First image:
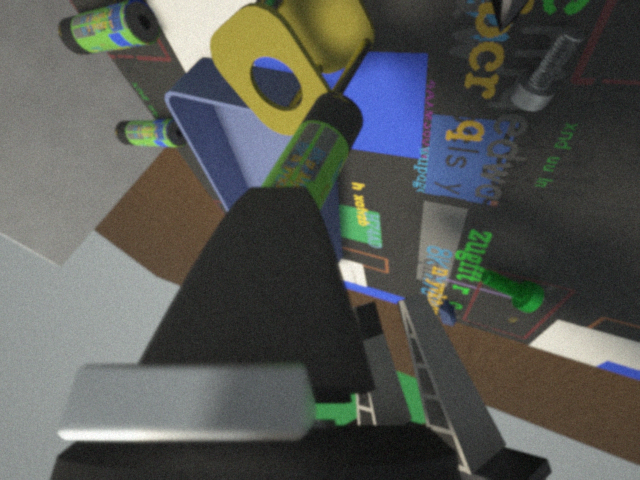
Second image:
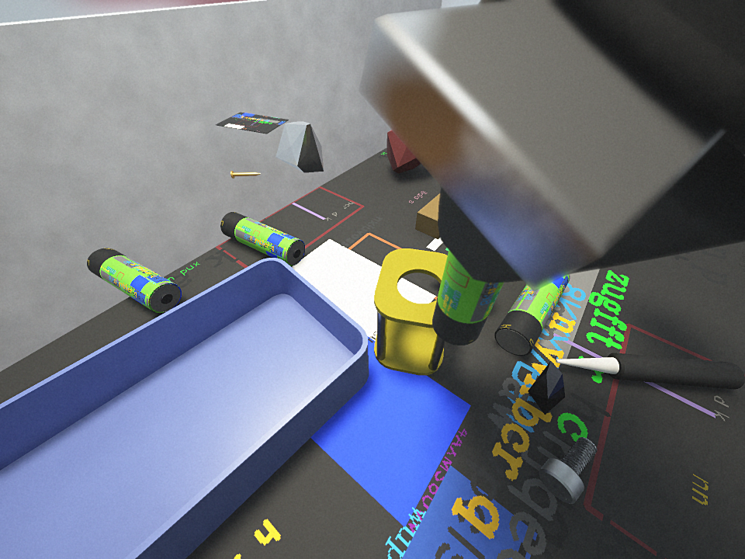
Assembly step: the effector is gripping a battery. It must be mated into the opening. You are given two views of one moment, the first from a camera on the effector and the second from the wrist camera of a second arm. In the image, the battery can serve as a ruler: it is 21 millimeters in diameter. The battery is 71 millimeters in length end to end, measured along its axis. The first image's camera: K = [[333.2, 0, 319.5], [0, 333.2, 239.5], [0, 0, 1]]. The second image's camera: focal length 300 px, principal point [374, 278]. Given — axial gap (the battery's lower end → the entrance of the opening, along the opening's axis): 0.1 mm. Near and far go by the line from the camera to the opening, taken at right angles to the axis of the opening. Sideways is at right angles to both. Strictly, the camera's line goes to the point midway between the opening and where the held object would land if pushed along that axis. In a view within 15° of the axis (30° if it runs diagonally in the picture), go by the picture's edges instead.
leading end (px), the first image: [338, 115]
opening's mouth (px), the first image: [276, 86]
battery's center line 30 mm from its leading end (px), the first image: [306, 170]
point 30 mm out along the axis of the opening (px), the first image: [237, 137]
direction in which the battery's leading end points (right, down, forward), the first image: [0.40, -0.81, 0.44]
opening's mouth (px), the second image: [420, 285]
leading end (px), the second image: [455, 325]
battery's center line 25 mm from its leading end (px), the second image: [468, 287]
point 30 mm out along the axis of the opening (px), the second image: [428, 238]
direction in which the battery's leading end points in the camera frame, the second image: [0.00, 0.68, 0.73]
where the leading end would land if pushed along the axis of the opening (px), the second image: [455, 325]
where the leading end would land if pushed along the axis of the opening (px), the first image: [338, 115]

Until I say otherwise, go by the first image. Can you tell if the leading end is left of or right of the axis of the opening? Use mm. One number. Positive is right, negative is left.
+25.8

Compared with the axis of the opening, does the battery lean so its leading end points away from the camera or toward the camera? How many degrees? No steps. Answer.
0 degrees
